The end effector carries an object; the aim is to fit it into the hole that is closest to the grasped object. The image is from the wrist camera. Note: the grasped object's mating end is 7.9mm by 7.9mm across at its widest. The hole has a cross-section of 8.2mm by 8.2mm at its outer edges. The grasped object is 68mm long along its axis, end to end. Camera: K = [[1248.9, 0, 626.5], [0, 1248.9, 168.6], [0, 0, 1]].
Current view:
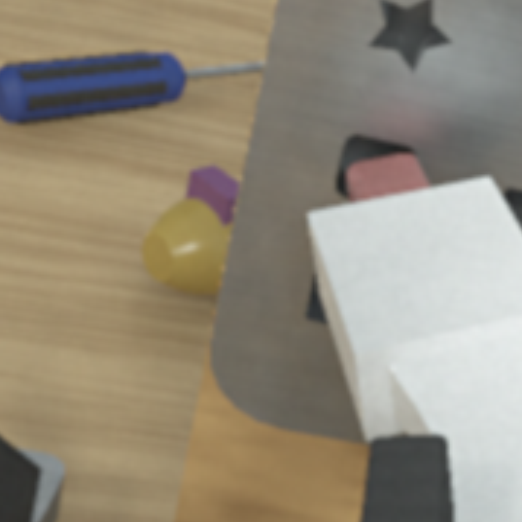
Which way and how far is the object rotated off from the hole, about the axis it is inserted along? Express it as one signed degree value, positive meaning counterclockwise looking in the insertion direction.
+18°
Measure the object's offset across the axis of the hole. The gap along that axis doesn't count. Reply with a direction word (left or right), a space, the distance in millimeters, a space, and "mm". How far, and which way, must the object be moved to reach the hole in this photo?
left 1.3 mm
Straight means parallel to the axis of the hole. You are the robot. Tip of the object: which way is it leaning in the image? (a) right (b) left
b
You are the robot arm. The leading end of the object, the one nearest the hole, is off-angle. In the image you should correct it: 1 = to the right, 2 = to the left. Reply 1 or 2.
1
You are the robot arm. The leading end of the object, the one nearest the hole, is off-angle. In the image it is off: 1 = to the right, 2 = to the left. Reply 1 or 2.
2
